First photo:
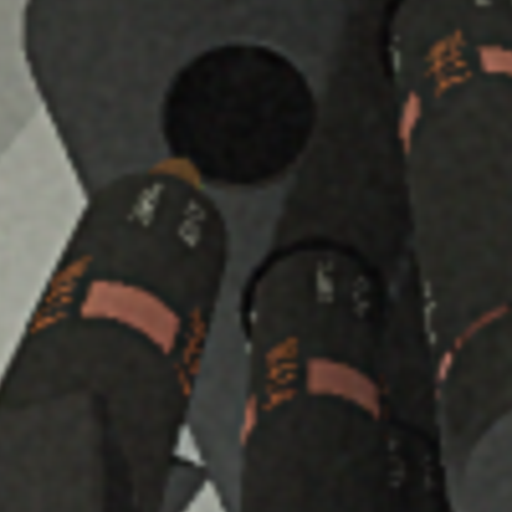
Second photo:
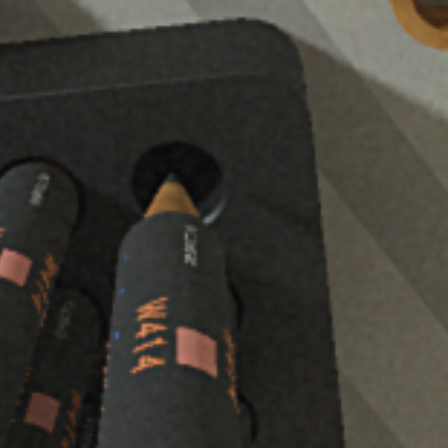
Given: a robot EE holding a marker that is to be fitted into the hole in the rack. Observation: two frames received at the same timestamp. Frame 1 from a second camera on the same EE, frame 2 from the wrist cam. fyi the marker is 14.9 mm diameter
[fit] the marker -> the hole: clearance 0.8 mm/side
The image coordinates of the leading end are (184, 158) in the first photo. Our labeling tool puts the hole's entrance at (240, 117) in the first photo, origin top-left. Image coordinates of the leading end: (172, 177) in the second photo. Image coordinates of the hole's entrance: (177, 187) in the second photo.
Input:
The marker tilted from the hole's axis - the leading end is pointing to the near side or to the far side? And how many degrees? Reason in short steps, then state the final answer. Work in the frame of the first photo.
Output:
If it were straight, the marker would be seen about 21° from end-on
It's seen about 19° from end-on
Its back end leans 21 - 19 = 2° to the near side, so its leading end points to the far side
=> Far side, 2 deg
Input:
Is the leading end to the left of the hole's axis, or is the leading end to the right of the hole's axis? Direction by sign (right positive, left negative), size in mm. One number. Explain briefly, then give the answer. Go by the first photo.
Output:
Leading end at (184, 158), hole at (240, 117)
Gap along the axis ≈ 8.3 mm
Pushed straight in, it lands at (188, 131)
Its miss has a component of 49.7 px left
Scale that way ≈ 8.89 px/mm
Offset = 49.7 / 8.89 = 5.6 mm
=> -5.6
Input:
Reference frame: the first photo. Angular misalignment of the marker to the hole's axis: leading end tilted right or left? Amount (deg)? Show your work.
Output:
Leading end at (184, 158)
50 mm back along its center line: (115, 341)
If it were straight, that would be at (150, 368)
The difference has a component of 37.3 px left
At about 11.7 px/mm, that's 37.3 / 11.7 = 3.2 mm
Its back end leans asin(3.2 / 50) = 4° that way, so its leading end points right
=> Right, 4 deg
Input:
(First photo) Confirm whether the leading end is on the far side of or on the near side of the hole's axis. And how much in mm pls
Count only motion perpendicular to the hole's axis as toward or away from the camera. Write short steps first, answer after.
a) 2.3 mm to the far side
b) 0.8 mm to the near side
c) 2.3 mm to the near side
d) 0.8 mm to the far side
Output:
The first photo: leading end at (184, 158), hole at (240, 117)
The second photo: leading end at (172, 177), hole at (177, 187)
Let g be the gap along the axis, d the offset away from the first photo's camera, and s the offset to the right in the first photo
s ≈ -5.6 mm
In the first photo it looks 4.8 mm out along the axis: 0.34 g + 0.94 d + 0.04 s = 4.8
In the second photo it looks -1.4 mm out along the axis: 0.47 g - 0.21 d + 0.86 s = -1.4
Solving: g = 8.3 mm, d = 2.3 mm
=> a
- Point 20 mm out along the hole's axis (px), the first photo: (234, 183)
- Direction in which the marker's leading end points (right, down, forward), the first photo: [0.19, -0.47, 0.86]
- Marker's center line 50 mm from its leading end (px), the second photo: (170, 357)
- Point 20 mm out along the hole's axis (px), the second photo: (169, 247)
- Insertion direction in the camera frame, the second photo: [0.01, -0.28, 0.96]
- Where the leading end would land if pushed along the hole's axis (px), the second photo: (175, 155)
